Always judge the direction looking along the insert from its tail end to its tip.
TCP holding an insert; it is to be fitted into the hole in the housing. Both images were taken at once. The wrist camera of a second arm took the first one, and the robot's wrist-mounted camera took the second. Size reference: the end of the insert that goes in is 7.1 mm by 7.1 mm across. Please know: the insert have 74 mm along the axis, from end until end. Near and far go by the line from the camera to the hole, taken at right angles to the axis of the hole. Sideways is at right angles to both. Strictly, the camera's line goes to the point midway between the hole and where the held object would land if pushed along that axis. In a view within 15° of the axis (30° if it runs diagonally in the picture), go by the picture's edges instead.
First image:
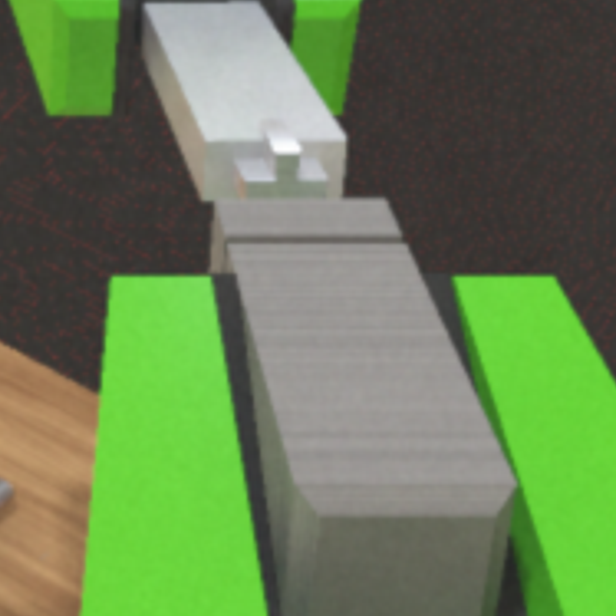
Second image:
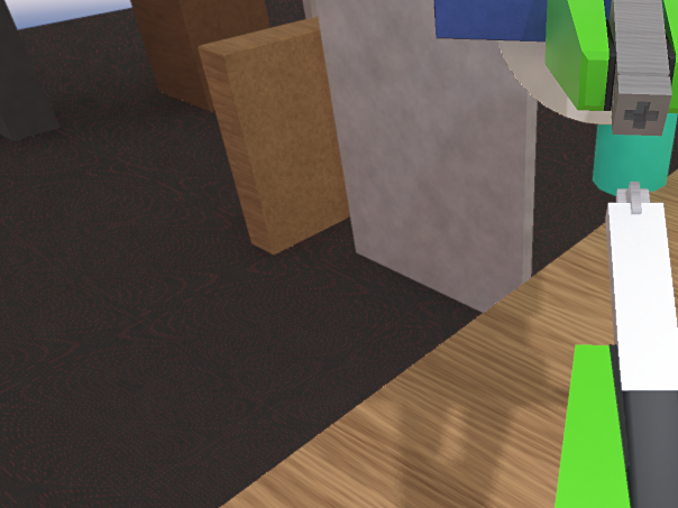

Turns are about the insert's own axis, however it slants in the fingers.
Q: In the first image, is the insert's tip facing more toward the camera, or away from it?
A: toward
